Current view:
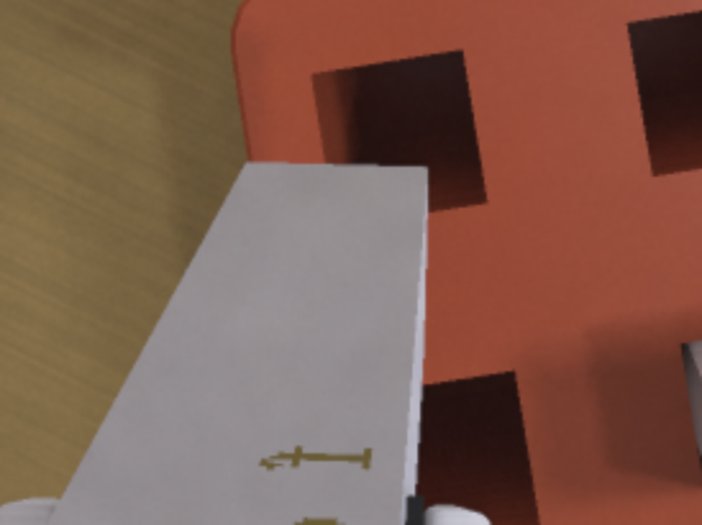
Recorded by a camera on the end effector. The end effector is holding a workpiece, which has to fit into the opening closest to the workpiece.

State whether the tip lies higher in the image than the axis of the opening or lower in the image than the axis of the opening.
lower

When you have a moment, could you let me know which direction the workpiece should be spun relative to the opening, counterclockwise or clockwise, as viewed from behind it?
Counterclockwise

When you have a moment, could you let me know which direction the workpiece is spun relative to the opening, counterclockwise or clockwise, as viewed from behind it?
Clockwise

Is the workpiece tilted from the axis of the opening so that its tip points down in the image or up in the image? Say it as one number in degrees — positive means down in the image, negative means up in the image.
-1

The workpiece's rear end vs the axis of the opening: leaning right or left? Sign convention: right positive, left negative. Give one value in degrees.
0

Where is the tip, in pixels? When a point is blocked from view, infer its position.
[335, 253]

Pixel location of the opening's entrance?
[399, 138]

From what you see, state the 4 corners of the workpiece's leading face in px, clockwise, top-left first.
[254, 167], [420, 172], [416, 340], [250, 335]

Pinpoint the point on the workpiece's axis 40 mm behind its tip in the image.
[281, 464]

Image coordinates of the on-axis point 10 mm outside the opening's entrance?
[394, 158]

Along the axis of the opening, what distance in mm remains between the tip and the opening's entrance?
Unclear when looking along the axis: about 40 to 59 mm. A look from the side would help.

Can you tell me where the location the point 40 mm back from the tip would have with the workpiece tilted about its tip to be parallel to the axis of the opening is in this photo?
[278, 447]
